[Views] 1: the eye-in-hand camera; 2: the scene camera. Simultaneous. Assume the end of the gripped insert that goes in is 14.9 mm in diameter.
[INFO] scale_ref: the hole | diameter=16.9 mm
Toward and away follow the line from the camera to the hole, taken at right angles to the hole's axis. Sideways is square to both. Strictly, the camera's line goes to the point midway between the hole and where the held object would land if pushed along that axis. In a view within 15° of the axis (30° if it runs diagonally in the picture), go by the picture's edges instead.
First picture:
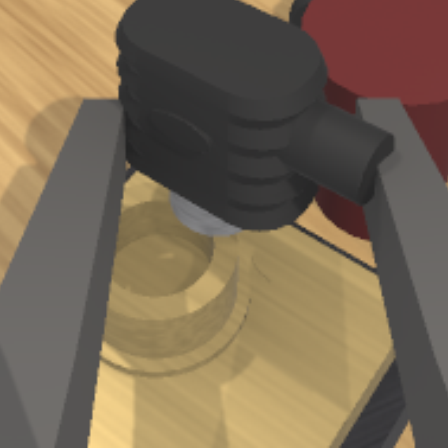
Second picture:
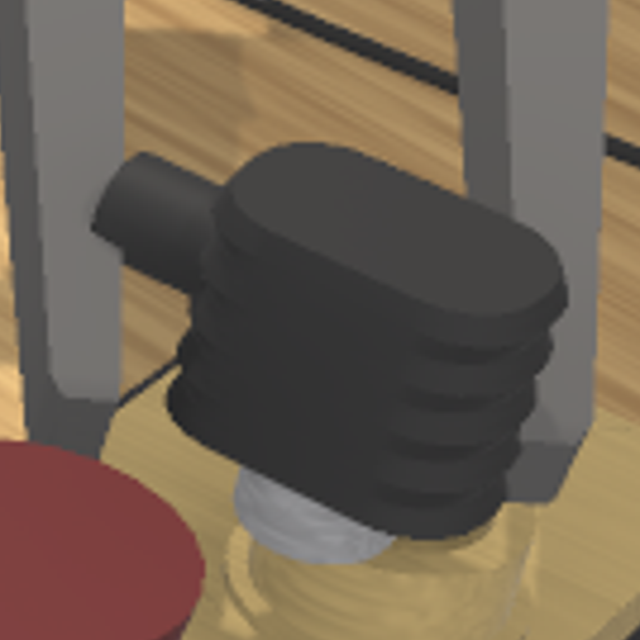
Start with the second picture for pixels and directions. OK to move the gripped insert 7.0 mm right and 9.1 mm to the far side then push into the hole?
No. Swing the gripped insert's top 3° to the far side, pivoting on its tip. Then make that move, and guide it straight in.
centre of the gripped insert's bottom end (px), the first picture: (217, 198)
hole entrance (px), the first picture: (157, 246)
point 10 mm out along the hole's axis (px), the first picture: (155, 203)
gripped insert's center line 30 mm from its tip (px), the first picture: (219, 50)
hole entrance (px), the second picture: (401, 498)
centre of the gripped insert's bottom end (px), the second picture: (314, 516)
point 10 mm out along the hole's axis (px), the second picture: (426, 410)
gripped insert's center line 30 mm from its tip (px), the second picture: (388, 249)
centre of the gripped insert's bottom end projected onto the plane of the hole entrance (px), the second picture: (309, 533)
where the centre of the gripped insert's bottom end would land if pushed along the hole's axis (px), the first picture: (217, 207)
